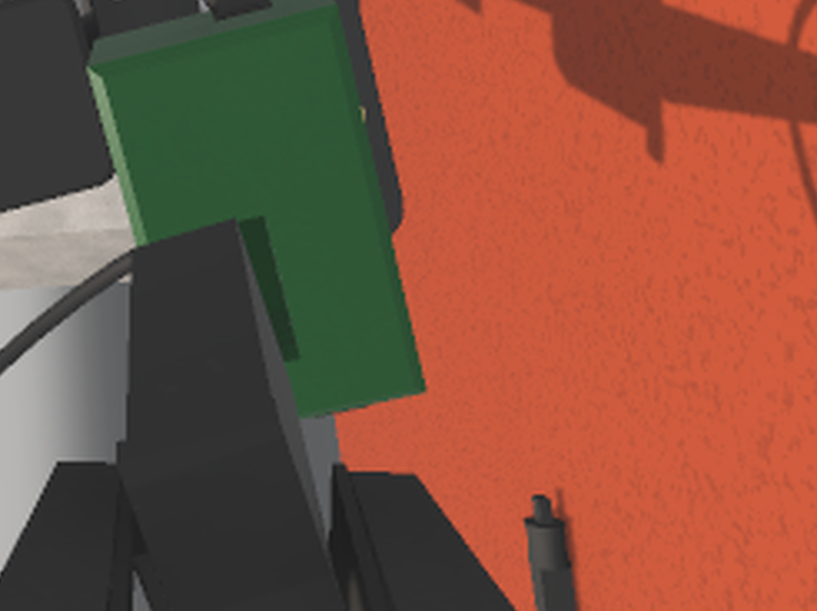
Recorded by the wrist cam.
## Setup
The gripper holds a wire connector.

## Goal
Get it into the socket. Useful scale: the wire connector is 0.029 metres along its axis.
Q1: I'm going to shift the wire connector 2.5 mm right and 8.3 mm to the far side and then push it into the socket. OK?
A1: No. Swing the wire connector's back end 3 degrees to the near side, pivoting on its tip. Turn it 4 degrees clockwise, as seen from its back end. Then make that move, and push it straight in.

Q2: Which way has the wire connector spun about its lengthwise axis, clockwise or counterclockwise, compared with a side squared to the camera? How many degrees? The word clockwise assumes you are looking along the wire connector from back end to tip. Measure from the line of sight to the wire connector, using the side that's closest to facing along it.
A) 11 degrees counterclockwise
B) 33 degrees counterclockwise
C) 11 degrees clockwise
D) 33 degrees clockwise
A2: A

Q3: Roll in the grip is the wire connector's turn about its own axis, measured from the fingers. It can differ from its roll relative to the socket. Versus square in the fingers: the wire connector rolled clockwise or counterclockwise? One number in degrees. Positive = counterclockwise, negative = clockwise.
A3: 18

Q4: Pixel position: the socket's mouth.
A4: (237, 298)

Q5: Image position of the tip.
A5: (211, 314)

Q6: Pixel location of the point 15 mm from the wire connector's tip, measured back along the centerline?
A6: (224, 420)

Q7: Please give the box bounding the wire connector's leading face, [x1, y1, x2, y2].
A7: [131, 216, 290, 408]

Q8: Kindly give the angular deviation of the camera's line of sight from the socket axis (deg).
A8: 24

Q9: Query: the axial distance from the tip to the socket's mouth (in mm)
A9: 21.5

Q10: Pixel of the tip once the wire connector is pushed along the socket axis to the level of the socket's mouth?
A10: (201, 222)
